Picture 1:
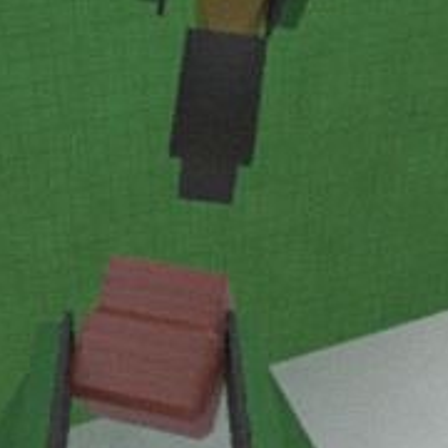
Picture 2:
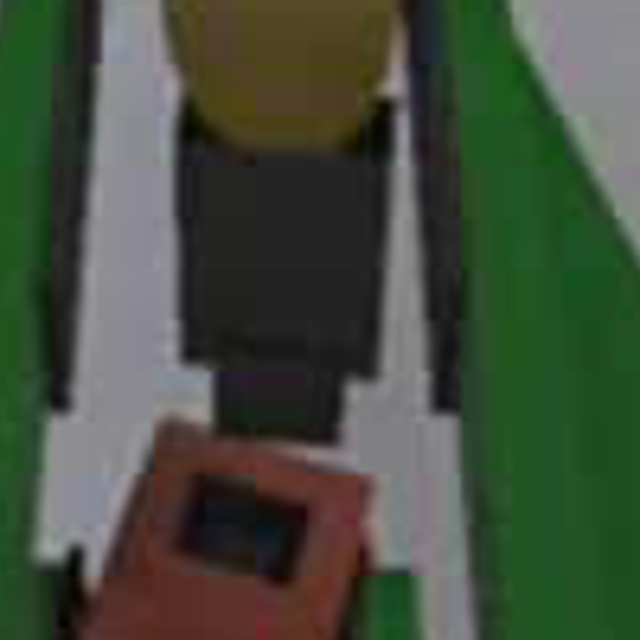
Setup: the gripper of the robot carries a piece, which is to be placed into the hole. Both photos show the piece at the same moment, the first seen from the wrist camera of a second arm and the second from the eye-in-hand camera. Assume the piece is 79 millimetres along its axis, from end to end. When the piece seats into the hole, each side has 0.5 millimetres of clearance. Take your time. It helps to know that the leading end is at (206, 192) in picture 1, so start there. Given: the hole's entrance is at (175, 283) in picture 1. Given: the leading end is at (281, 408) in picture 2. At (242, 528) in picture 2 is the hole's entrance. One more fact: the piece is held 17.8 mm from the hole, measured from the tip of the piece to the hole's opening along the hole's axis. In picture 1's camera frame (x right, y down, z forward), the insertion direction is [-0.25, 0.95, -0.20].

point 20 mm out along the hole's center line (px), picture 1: (203, 176)
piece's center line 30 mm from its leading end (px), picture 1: (224, 49)
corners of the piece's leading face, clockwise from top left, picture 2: (227, 368), (345, 378), (337, 450), (216, 438)
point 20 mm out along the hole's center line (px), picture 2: (269, 400)
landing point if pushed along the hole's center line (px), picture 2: (256, 521)
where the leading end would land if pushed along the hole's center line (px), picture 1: (181, 286)

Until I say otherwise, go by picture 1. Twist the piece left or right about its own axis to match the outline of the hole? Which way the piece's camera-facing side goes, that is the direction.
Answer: left

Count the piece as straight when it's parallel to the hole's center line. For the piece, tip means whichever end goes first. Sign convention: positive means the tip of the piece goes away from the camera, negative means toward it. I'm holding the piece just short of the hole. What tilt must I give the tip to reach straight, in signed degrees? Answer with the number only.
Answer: 6

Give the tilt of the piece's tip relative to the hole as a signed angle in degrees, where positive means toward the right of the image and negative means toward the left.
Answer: +6°

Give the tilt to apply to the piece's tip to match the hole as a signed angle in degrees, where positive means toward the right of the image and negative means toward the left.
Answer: -6°
